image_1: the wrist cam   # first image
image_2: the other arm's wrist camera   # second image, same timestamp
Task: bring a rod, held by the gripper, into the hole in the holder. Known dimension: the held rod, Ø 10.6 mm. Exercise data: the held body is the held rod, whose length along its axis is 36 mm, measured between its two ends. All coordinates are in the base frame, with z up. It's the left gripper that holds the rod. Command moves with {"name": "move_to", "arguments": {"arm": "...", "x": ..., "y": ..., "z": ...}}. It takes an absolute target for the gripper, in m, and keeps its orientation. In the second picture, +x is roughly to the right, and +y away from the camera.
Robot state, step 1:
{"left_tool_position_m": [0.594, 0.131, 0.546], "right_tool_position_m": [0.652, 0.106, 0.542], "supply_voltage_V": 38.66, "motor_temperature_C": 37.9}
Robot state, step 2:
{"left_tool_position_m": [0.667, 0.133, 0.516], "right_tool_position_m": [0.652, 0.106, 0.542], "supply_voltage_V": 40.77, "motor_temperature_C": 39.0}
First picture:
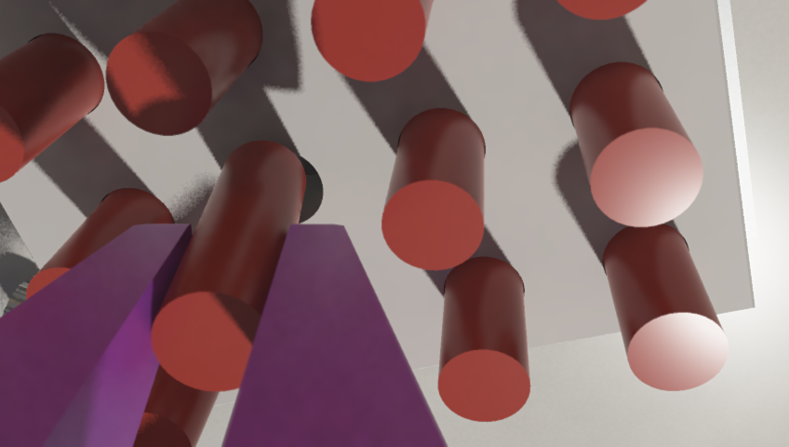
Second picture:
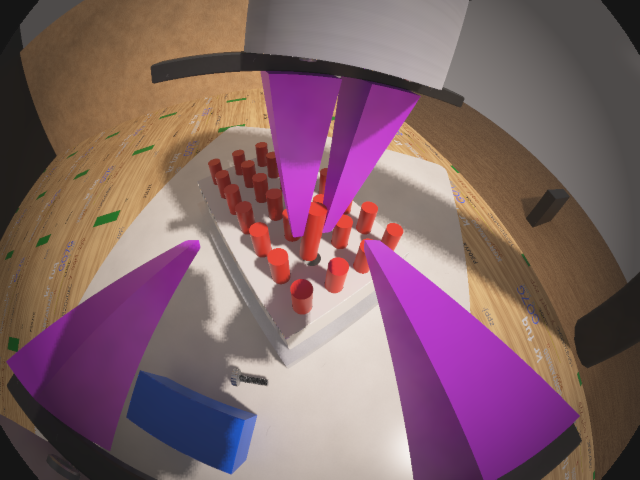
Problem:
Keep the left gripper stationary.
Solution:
{"name": "move_to", "arguments": {"arm": "left", "x": 0.667, "y": 0.133, "z": 0.516}}
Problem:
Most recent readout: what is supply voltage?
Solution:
40.77 V
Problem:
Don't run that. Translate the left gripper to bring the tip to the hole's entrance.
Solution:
{"name": "move_to", "arguments": {"arm": "left", "x": 0.669, "y": 0.131, "z": 0.514}}
